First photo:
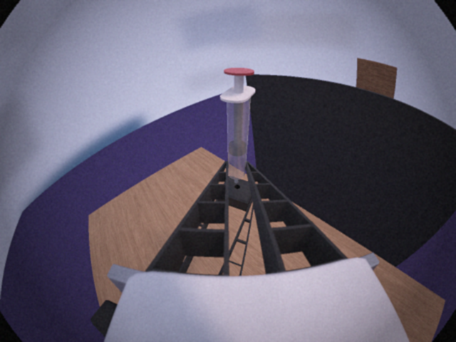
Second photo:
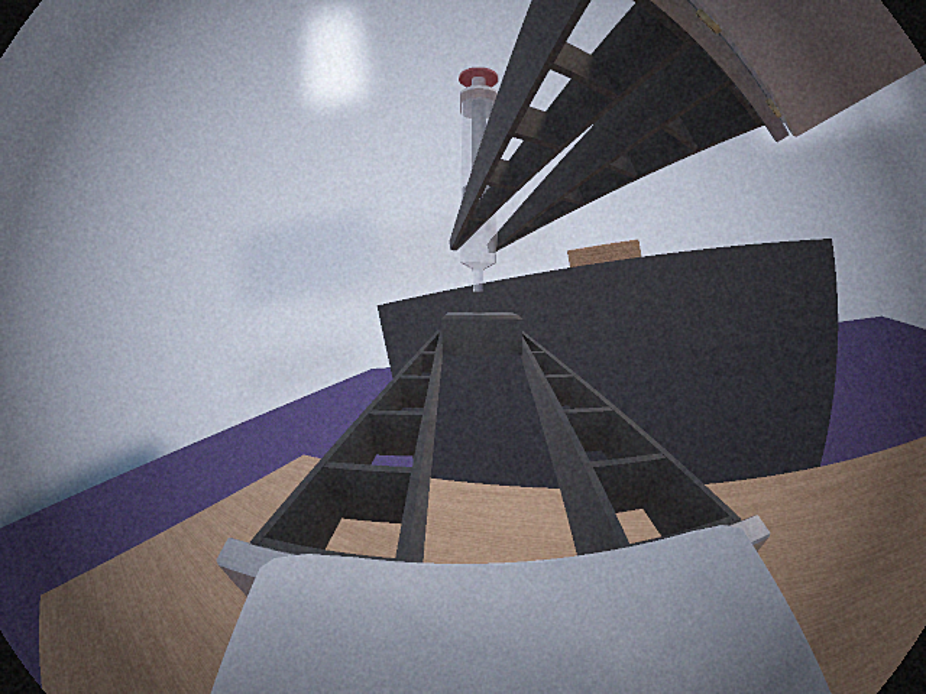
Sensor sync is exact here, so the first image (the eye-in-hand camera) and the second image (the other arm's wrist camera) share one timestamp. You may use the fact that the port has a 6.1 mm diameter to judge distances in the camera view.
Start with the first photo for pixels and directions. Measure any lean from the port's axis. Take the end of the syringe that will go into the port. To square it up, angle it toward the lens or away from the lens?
Toward the lens

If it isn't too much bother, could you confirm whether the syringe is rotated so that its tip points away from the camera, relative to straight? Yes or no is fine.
Yes
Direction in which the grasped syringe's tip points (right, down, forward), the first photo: [0.02, 0.70, 0.72]

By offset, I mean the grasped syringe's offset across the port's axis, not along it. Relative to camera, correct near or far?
Far
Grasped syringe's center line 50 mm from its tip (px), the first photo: x=237, y=140
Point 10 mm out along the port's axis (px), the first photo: x=237, y=180
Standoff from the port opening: 10 mm
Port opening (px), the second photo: x=478, y=313
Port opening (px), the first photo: x=237, y=186
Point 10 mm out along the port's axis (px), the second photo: x=478, y=290
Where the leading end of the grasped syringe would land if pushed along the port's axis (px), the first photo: x=235, y=188
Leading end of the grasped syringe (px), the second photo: x=477, y=291
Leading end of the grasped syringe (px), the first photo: x=236, y=181
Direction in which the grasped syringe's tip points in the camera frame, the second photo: [-0.01, 0.98, 0.20]
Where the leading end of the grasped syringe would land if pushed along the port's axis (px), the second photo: x=477, y=313

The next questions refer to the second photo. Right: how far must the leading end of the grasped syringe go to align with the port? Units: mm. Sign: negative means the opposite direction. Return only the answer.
0
